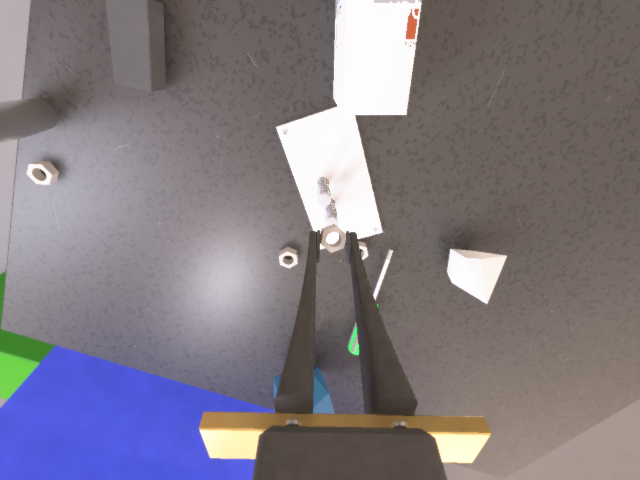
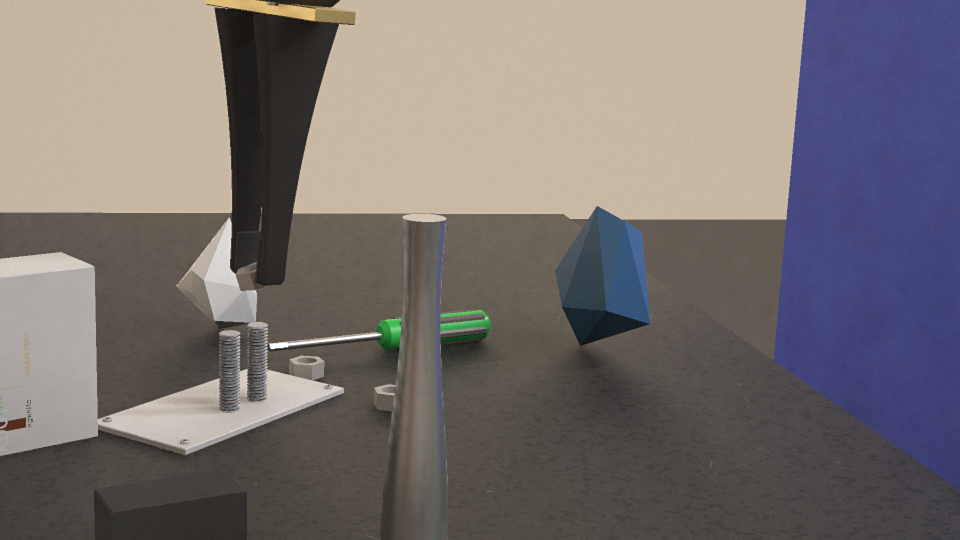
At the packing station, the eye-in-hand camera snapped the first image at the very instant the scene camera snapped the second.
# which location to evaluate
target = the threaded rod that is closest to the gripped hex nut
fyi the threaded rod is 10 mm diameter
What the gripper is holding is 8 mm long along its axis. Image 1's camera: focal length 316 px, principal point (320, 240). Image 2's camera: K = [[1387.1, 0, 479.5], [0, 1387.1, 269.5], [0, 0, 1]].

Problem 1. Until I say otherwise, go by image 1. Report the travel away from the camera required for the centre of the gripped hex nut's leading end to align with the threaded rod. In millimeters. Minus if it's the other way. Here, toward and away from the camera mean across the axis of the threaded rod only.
1
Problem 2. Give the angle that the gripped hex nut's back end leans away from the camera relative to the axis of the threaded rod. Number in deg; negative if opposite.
-15
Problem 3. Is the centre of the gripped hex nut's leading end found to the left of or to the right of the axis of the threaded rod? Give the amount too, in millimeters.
left, 1 mm
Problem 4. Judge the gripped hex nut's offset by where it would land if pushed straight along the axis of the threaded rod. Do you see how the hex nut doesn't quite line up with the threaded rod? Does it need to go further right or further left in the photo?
It needs to go further right.
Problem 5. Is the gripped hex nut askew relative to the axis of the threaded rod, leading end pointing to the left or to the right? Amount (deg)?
left, 9°
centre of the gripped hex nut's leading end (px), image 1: (331, 236)
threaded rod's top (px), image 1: (331, 223)
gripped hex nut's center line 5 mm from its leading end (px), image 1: (332, 238)
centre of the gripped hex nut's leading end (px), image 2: (258, 284)
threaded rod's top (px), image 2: (257, 324)
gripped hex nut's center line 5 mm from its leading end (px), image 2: (255, 274)
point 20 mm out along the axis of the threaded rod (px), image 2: (257, 283)
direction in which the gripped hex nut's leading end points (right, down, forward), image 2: [0.24, 0.93, 0.29]
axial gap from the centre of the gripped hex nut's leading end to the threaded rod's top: 20 mm
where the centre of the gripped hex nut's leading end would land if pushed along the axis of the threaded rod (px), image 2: (258, 325)
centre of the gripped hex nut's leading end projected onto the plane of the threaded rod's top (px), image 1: (330, 223)
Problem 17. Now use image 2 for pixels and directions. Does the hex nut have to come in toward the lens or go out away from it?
out
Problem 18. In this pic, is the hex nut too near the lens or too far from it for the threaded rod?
Too near
